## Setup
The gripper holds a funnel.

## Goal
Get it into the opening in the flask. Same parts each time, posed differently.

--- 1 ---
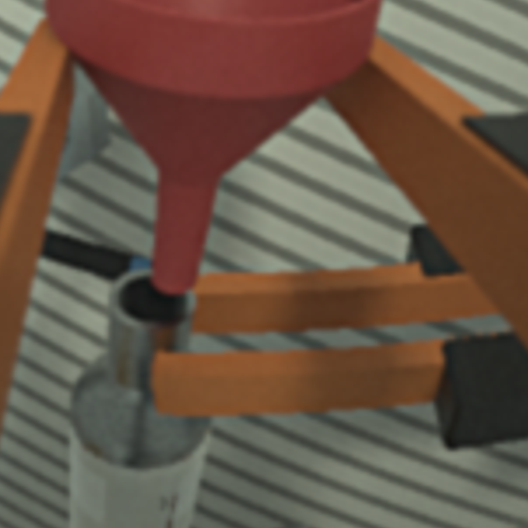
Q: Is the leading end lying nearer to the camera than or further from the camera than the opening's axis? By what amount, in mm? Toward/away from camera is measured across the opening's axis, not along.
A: 0.8 mm further
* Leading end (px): (174, 277)
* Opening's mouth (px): (152, 298)
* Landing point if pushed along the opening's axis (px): (171, 297)

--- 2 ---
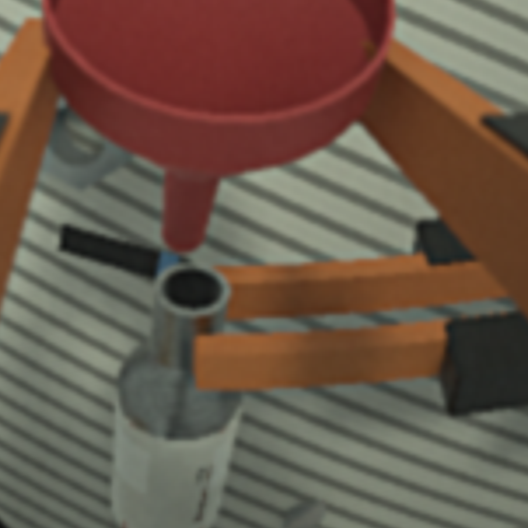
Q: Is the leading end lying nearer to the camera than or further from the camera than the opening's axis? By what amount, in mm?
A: 4.1 mm nearer
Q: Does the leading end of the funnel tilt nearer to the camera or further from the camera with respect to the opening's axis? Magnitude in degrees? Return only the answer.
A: 16° further
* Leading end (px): (182, 235)
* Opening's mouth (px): (192, 288)
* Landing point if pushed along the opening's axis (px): (176, 301)

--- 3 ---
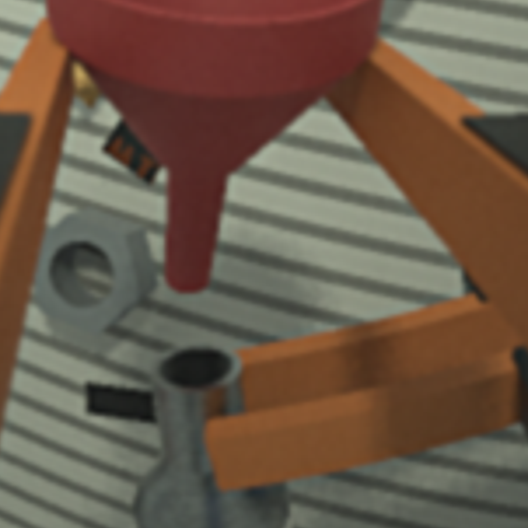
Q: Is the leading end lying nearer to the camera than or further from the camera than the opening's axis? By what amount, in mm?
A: 10.9 mm further
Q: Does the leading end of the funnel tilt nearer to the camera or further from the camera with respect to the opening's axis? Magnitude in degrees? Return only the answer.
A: 18° further
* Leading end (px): (187, 278)
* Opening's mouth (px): (195, 367)
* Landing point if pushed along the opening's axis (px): (193, 335)

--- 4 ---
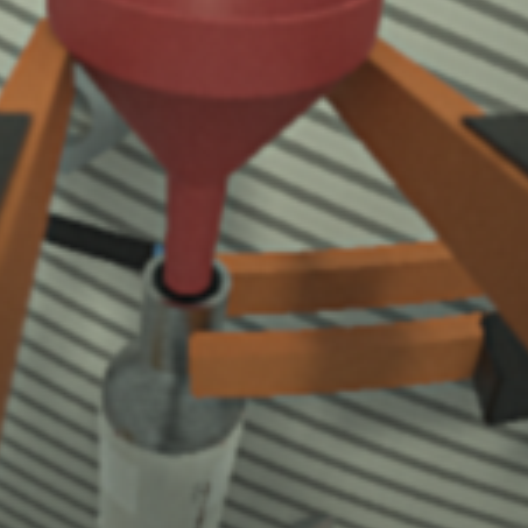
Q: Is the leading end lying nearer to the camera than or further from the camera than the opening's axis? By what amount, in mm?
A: 0.0 mm
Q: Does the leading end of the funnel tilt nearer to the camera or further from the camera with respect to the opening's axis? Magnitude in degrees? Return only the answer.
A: 0°
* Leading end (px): (187, 278)
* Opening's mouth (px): (187, 278)
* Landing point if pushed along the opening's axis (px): (187, 278)

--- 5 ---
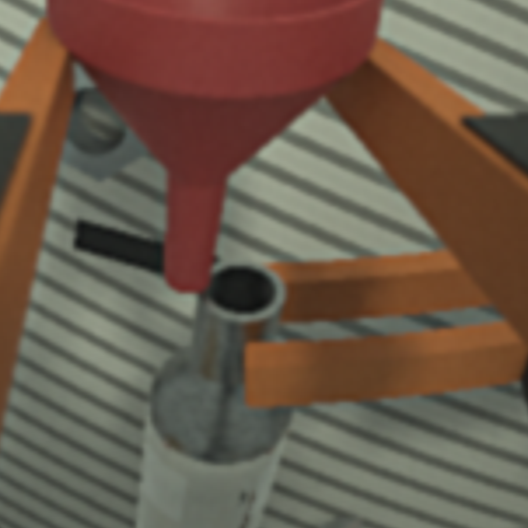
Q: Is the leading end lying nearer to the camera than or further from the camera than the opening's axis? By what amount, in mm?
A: 0.2 mm further
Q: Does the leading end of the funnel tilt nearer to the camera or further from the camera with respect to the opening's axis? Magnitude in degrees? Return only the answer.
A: 0°
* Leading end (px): (187, 278)
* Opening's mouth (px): (241, 289)
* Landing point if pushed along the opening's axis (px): (186, 282)

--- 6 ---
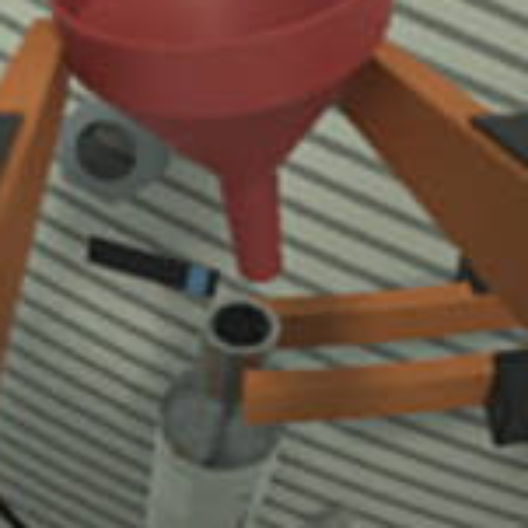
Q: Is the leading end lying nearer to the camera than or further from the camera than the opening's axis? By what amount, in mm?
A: 5.9 mm nearer
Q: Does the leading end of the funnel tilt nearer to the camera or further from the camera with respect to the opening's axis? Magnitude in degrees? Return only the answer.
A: 4° further
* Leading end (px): (260, 267)
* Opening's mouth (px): (241, 324)
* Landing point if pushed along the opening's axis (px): (244, 347)

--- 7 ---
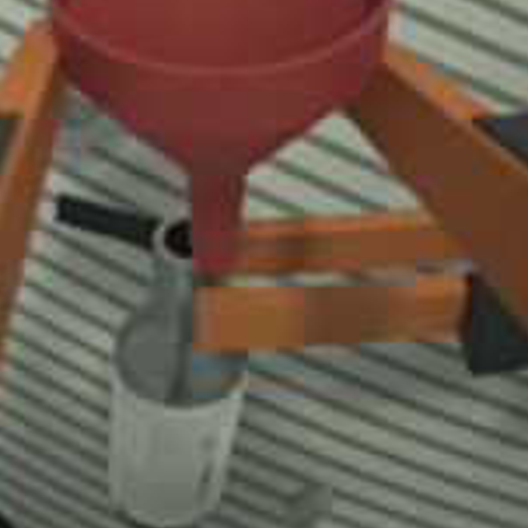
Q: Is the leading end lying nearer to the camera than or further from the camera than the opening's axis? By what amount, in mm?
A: 7.5 mm nearer
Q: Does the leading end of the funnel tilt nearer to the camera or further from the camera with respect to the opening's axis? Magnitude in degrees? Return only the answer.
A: 9° further
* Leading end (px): (214, 257)
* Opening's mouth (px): (194, 239)
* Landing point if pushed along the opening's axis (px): (213, 267)
